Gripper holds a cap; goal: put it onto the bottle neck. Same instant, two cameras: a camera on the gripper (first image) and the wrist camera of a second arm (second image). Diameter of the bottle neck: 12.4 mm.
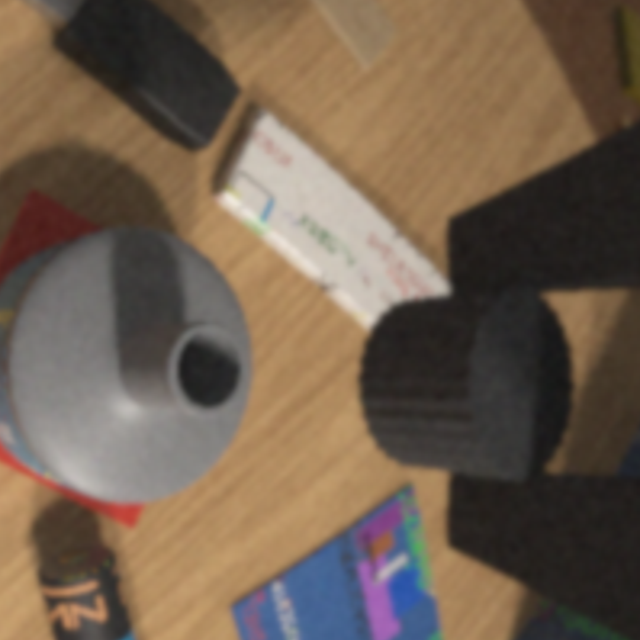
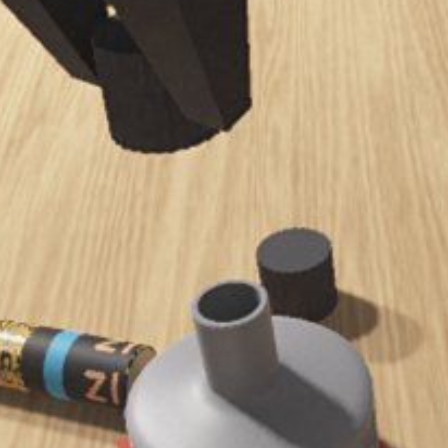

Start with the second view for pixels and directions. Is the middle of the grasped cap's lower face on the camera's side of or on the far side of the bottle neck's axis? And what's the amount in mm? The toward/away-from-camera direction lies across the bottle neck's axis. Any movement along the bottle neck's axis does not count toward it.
2.5 mm to the camera's side
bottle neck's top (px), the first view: (209, 369)
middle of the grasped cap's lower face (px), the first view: (415, 382)
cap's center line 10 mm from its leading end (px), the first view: (487, 382)
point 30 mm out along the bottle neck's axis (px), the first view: (358, 378)
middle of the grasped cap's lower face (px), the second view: (169, 123)
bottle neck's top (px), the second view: (229, 301)
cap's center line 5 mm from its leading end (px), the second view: (164, 91)
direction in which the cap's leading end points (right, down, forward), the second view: [0.06, 0.72, 0.70]
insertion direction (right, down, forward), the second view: [0.10, 0.73, 0.68]
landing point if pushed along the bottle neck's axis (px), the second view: (209, 315)
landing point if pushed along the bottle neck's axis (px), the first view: (235, 371)
